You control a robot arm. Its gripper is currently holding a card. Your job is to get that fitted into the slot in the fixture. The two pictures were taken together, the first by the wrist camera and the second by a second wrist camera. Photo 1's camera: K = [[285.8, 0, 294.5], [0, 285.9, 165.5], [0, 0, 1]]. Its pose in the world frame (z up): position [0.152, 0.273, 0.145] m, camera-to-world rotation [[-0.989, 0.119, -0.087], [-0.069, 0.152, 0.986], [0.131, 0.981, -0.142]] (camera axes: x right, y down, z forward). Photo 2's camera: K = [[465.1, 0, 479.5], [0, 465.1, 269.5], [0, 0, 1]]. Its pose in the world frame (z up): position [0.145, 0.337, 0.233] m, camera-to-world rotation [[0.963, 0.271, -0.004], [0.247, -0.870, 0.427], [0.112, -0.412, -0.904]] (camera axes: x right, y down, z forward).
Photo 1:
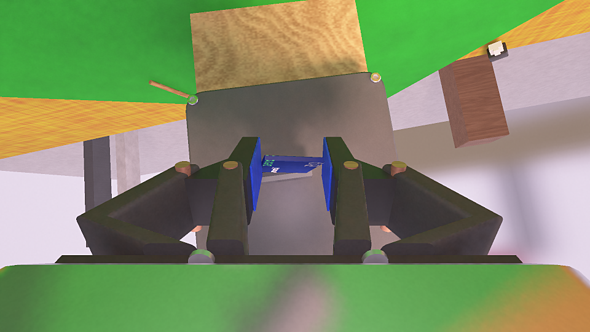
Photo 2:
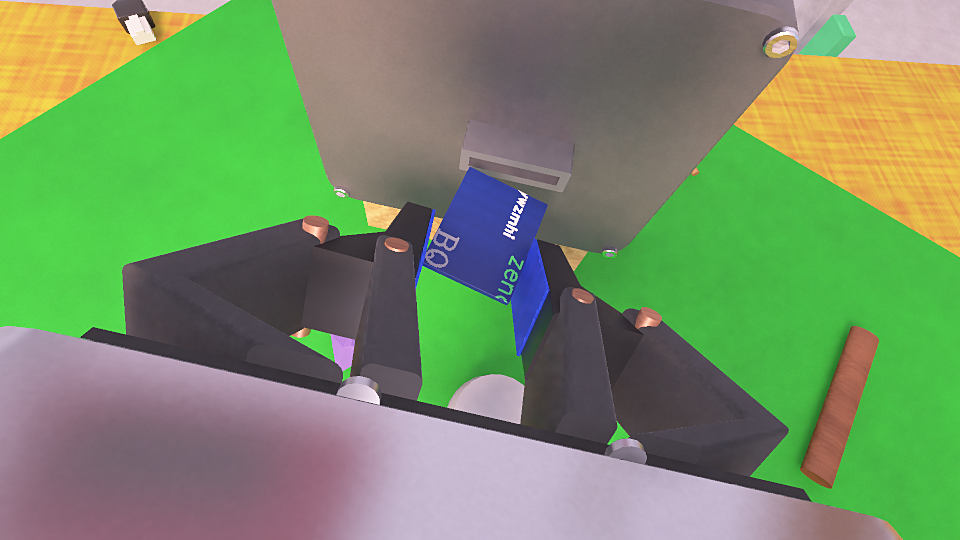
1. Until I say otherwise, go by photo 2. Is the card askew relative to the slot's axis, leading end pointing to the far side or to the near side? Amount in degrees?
Far side, 1°
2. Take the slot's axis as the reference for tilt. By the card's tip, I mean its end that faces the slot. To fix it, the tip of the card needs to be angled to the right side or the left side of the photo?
It needs to be angled to the left side.
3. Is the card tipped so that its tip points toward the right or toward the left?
Its tip points toward the right.
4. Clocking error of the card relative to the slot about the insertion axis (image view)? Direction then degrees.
CW 8 deg
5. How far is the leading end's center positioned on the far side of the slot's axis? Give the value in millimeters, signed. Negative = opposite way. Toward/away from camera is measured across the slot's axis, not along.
-0.8
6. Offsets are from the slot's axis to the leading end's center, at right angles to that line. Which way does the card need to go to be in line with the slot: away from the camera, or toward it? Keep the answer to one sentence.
It needs to go away from the camera.
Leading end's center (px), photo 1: (282, 170)
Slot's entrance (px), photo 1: (281, 170)
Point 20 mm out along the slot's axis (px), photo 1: (279, 165)
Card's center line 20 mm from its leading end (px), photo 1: (289, 163)
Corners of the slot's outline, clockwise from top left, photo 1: (256, 170), (305, 163), (306, 171), (257, 177)
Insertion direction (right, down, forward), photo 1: [-0.01, 0.14, 0.99]
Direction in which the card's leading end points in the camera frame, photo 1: [-0.19, 0.16, 0.97]
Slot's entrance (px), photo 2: (513, 171)
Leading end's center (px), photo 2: (508, 187)
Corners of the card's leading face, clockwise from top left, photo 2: (469, 166), (548, 204), (545, 208), (468, 170)
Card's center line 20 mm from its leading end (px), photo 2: (482, 245)
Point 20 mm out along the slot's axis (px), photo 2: (502, 231)
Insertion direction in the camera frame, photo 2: [0.19, -0.89, 0.43]
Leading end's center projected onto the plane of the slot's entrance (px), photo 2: (511, 169)
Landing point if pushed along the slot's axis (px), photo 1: (283, 172)
